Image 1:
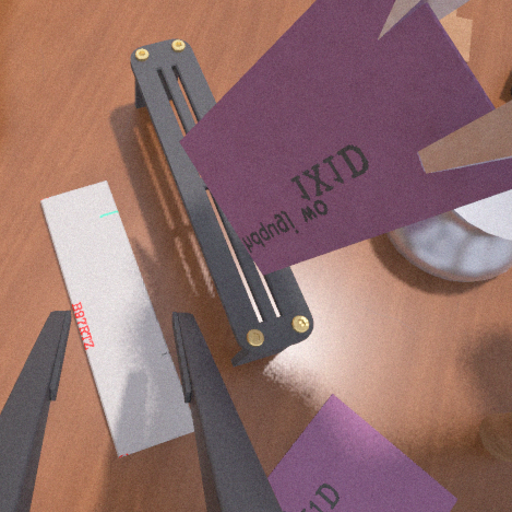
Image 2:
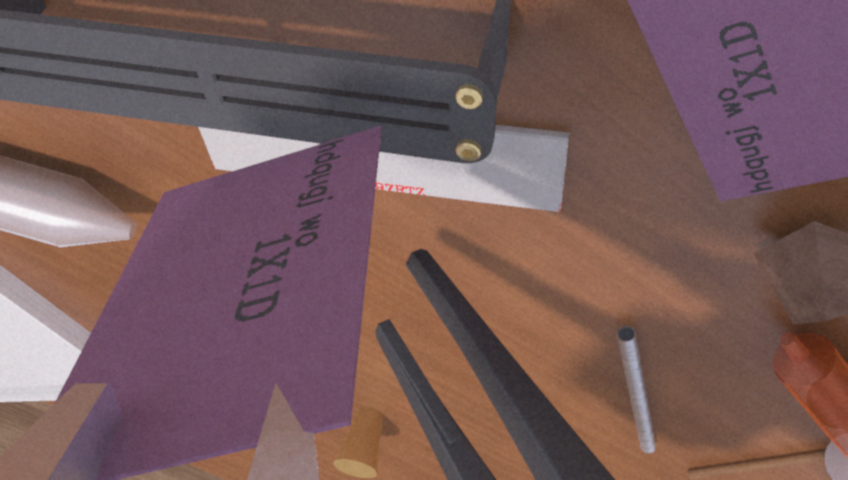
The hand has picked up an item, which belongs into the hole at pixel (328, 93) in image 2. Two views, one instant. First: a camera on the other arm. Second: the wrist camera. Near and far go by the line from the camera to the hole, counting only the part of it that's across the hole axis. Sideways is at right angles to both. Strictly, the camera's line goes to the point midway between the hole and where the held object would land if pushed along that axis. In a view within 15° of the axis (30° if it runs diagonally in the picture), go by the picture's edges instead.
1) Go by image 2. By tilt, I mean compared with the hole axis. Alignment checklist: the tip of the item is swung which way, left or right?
left
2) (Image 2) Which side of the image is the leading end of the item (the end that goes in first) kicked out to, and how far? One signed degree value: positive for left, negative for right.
4°
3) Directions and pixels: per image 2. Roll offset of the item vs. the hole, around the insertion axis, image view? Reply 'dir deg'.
ccw 19
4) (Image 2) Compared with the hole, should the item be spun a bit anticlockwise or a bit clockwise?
clockwise
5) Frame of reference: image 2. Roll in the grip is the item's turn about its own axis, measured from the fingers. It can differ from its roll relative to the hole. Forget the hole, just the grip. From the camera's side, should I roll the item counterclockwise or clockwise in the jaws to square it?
clockwise
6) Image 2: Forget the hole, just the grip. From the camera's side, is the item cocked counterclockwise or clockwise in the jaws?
counterclockwise
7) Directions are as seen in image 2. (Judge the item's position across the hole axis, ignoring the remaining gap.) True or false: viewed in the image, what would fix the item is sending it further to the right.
True
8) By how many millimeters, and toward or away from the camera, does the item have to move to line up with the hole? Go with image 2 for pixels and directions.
13.4 mm toward the camera.
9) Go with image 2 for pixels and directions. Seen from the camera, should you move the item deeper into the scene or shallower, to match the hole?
Shallower
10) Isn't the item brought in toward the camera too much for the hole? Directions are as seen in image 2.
No
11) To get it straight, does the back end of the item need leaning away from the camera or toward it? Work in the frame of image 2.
Away from the camera
